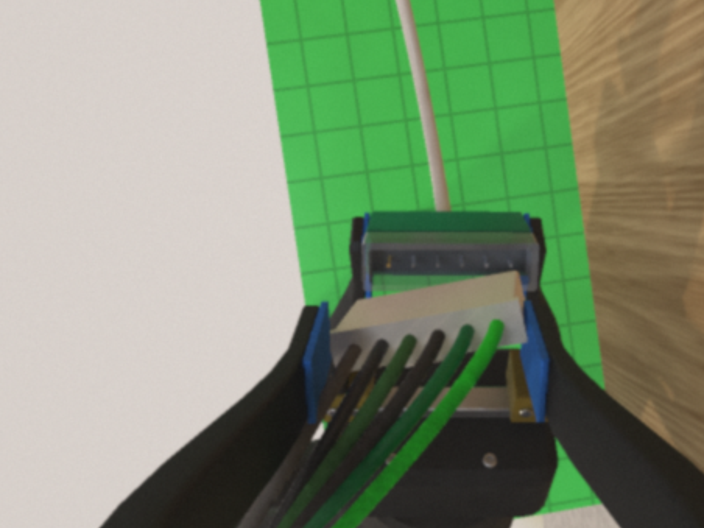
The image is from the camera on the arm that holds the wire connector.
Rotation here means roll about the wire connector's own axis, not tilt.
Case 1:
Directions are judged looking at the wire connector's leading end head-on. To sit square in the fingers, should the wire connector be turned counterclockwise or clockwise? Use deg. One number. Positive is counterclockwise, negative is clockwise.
14
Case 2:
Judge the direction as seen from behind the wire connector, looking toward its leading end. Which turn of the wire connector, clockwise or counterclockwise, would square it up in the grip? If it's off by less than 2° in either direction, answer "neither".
clockwise
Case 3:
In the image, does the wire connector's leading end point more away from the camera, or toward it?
away
